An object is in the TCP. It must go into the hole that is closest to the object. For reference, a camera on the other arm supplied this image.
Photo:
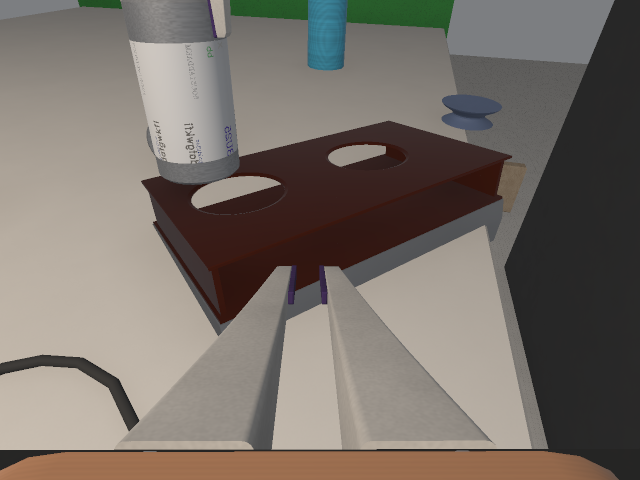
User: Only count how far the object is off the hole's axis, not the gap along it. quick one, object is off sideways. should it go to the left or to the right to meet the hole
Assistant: to the right
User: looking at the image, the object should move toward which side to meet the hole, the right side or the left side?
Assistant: the right side
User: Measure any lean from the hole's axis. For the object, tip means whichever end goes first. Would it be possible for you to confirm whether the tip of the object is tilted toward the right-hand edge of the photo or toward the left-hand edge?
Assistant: It is tilted toward the left-hand edge.
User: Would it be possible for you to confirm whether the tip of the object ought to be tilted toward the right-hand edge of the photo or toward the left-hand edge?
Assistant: It ought to be tilted toward the right-hand edge.
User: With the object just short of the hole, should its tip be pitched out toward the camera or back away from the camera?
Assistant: Out toward the camera
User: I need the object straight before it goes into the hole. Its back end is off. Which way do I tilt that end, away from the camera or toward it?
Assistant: Away from the camera.
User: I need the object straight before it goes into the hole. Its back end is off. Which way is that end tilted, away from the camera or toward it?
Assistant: Toward the camera.
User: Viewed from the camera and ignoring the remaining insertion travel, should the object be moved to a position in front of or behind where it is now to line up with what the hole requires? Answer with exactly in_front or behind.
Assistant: in_front
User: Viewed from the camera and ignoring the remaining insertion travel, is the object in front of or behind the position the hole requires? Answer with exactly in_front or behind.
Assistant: behind
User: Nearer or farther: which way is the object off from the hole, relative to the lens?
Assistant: Farther
